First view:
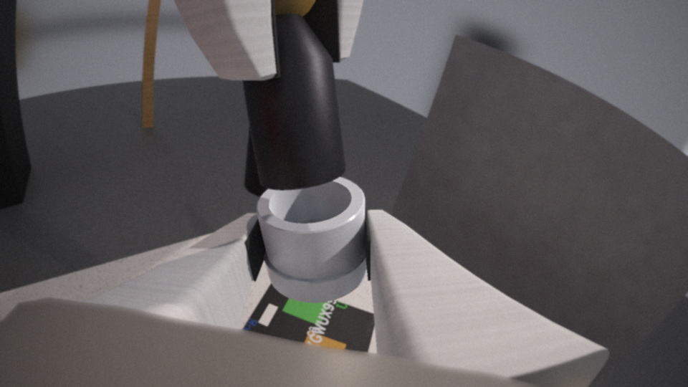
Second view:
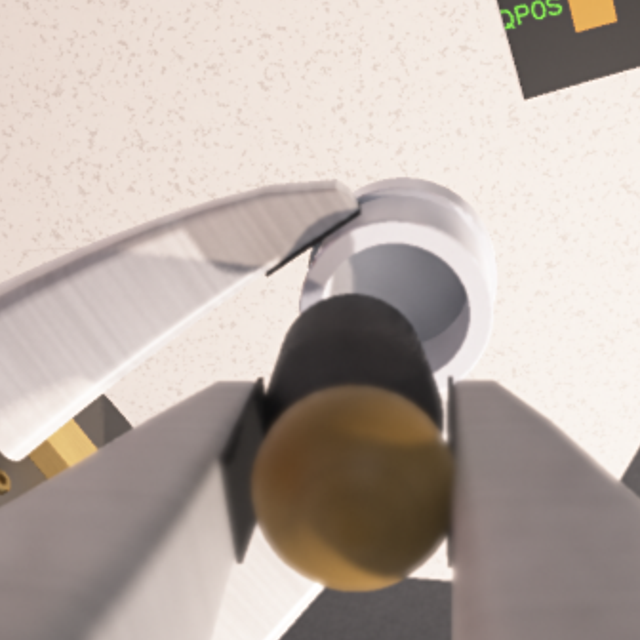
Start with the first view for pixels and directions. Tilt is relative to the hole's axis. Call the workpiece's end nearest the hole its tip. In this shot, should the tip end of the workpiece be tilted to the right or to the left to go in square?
It should be tilted to the left.

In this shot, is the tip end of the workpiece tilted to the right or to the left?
It's tilted to the right.

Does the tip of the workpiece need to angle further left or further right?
Further left

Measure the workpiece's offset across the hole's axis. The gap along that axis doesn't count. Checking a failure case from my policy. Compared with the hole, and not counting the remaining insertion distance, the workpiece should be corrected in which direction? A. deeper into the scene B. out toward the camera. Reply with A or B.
A

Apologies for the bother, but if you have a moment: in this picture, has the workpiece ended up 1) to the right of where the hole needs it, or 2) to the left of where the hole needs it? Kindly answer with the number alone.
2

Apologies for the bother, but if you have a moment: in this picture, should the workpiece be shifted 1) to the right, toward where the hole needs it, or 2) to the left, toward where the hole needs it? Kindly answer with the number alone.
1

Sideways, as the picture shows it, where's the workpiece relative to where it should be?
Too far left

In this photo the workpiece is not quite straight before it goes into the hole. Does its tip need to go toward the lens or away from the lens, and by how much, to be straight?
Away from the lens, 12.0°

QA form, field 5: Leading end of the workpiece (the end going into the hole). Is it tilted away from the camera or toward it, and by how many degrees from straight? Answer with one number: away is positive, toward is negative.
-12.0°

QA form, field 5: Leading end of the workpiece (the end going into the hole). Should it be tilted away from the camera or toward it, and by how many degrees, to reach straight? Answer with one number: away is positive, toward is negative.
12.0°
